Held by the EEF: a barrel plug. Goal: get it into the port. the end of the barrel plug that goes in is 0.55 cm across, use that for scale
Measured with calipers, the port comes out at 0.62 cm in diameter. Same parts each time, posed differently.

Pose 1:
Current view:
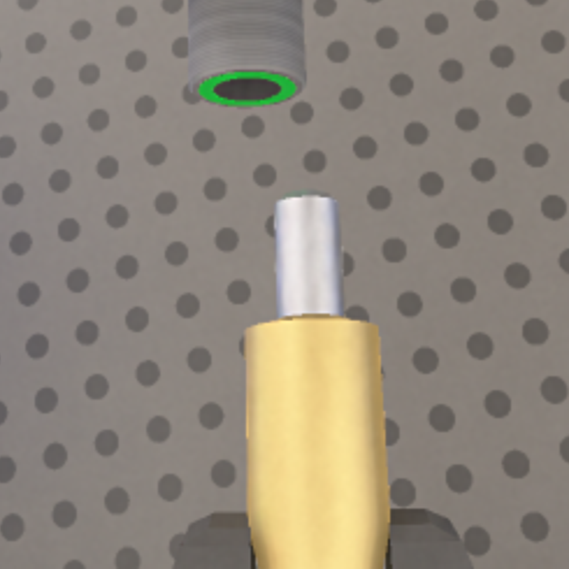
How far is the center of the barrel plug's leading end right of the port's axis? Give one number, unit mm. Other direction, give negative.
5
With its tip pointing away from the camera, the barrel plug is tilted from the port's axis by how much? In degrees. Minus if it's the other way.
0.3
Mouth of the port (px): (247, 89)
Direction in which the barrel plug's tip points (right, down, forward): [-0.01, -0.91, 0.41]

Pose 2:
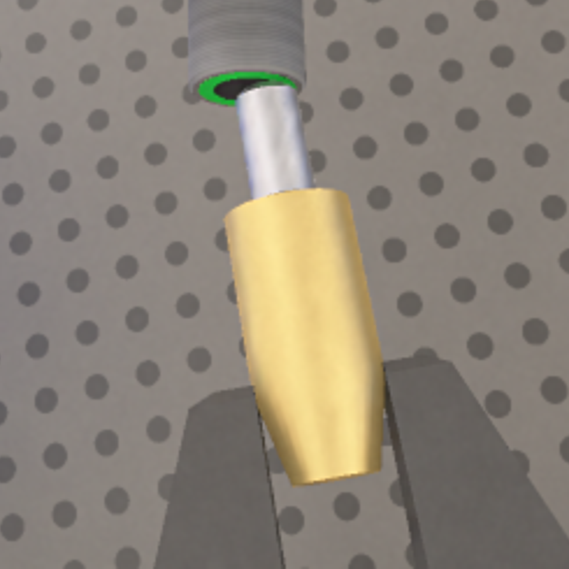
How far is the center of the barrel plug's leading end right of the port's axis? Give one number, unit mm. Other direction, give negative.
2
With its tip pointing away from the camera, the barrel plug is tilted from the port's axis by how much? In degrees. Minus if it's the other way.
1.0
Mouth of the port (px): (247, 89)
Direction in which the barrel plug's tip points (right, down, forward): [-0.16, -0.89, 0.42]

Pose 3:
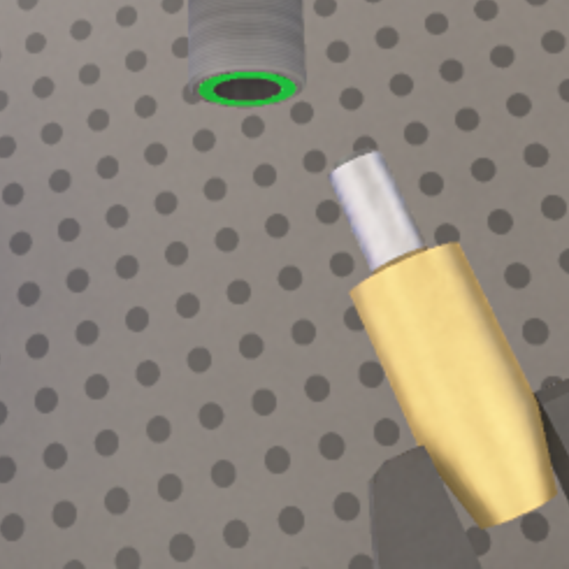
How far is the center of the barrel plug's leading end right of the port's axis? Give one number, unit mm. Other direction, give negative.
9
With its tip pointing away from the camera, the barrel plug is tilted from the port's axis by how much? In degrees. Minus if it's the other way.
-2.0
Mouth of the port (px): (247, 89)
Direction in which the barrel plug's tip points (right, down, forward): [-0.39, -0.85, 0.37]

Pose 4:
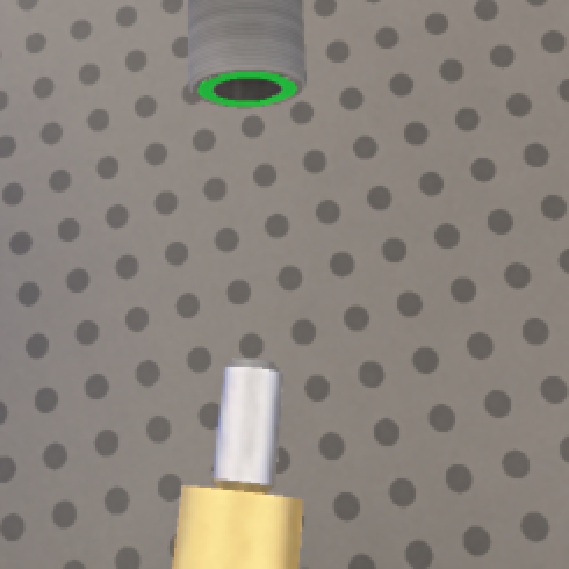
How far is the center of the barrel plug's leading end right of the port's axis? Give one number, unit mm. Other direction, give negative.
0
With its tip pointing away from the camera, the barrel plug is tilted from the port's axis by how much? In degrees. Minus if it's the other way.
-0.4
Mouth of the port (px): (247, 89)
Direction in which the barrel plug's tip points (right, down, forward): [0.10, -0.91, 0.40]

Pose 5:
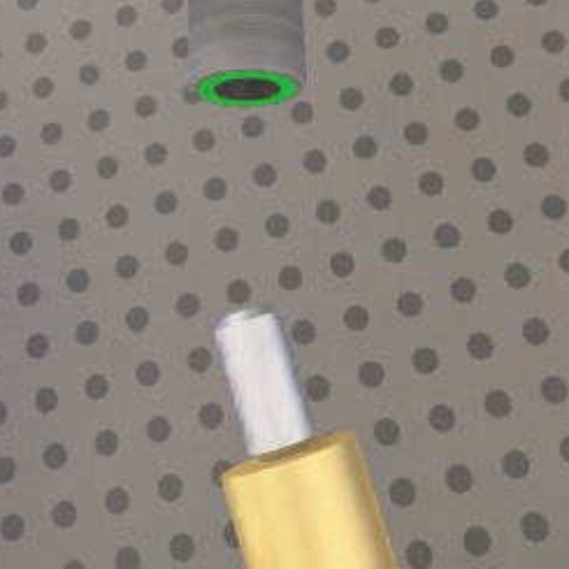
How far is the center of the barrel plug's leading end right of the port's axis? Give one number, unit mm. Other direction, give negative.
-1
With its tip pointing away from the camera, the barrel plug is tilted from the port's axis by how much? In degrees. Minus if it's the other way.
-8.6
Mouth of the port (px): (247, 89)
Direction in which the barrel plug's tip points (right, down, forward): [-0.30, -0.92, 0.26]

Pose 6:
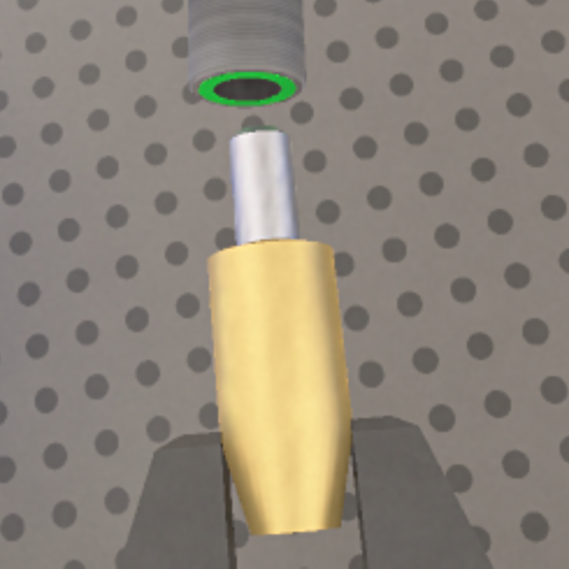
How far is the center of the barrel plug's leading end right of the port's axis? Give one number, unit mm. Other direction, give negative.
1
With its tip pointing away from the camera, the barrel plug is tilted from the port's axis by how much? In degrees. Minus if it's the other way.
0.1
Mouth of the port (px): (247, 89)
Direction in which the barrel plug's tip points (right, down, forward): [-0.08, -0.91, 0.41]

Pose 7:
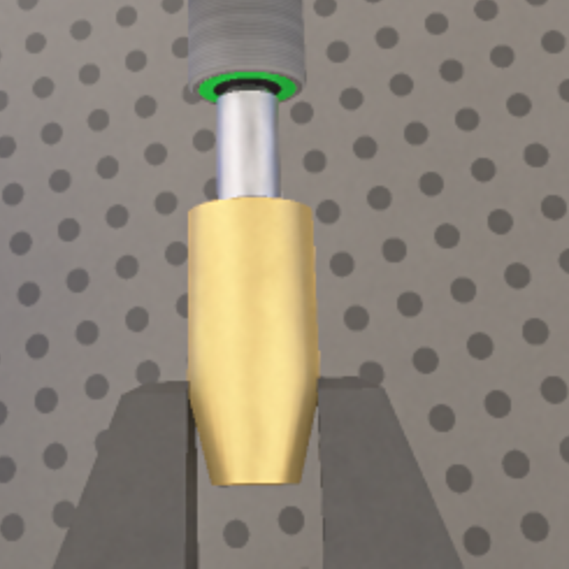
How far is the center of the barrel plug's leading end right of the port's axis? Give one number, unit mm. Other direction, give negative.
0
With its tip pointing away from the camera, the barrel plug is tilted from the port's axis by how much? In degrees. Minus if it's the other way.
0.0
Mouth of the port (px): (247, 89)
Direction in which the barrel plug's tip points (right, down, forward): [-0.02, -0.91, 0.41]

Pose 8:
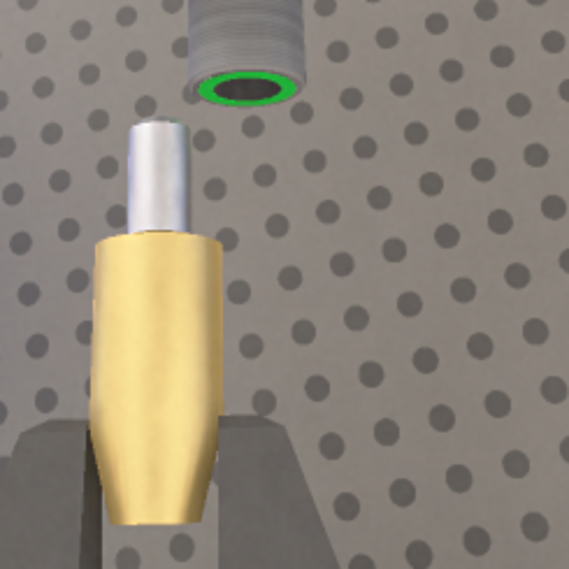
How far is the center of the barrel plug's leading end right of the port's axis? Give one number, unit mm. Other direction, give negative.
-8
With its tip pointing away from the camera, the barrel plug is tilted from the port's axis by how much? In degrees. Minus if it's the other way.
0.0
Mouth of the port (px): (247, 89)
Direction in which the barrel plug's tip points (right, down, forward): [-0.02, -0.91, 0.41]
